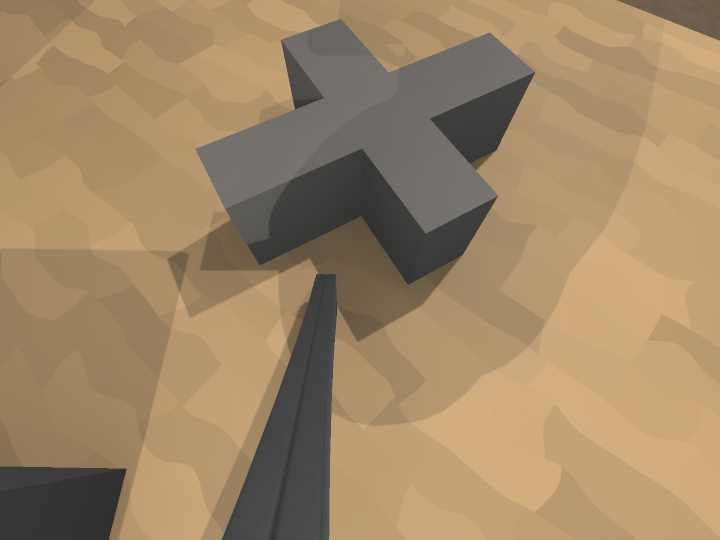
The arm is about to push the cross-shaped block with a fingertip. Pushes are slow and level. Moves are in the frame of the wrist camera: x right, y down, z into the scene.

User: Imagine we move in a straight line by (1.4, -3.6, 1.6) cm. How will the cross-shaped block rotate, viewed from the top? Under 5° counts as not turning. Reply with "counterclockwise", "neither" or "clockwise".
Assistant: neither

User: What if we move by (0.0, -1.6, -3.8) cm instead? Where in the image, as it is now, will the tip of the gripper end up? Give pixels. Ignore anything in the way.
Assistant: (310, 223)

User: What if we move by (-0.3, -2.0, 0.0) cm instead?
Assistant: (316, 228)
